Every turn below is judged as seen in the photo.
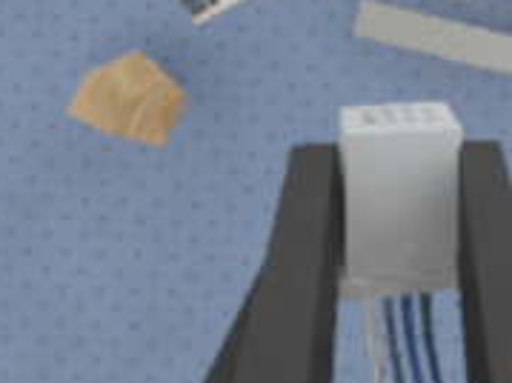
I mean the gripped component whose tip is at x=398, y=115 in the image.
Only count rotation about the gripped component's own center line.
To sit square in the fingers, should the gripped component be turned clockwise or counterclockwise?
clockwise
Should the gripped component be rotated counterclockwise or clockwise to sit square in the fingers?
clockwise
